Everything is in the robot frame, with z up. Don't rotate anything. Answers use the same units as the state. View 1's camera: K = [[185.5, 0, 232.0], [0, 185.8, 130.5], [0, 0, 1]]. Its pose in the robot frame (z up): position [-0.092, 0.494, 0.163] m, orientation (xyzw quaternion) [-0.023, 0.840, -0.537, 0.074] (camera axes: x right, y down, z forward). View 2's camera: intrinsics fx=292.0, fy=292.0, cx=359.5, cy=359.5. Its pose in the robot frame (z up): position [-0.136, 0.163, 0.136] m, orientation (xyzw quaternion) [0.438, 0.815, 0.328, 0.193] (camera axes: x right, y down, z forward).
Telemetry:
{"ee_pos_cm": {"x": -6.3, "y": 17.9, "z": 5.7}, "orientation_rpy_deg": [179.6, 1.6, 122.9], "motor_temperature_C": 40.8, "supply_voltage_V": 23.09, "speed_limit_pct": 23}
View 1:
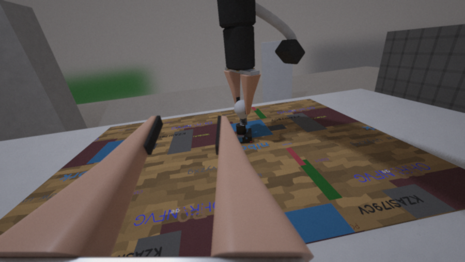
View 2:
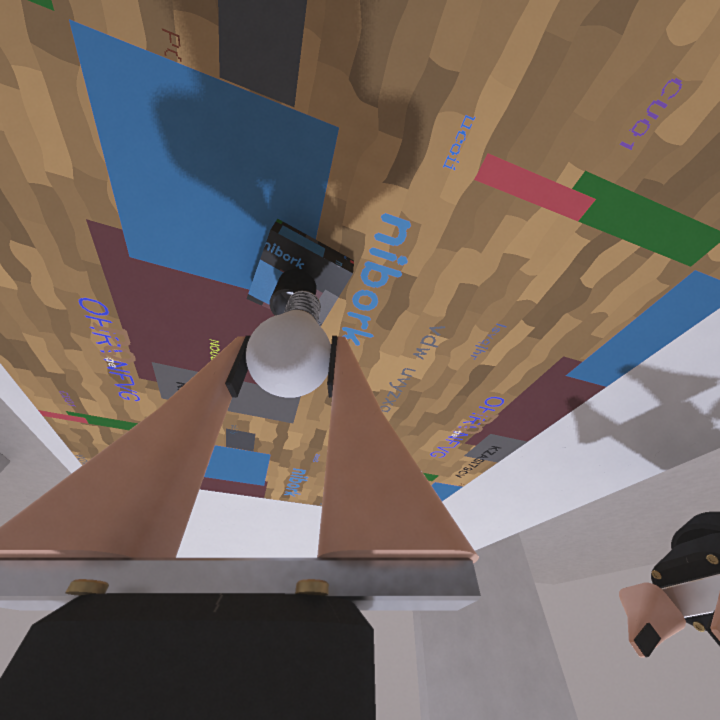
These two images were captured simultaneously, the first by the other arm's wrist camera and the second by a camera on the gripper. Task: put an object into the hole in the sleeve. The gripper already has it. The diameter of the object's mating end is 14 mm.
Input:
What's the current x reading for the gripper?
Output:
-6.3 cm
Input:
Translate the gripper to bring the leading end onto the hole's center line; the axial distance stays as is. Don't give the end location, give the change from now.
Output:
{"x": 0.6, "y": -0.4, "z": 0.0}
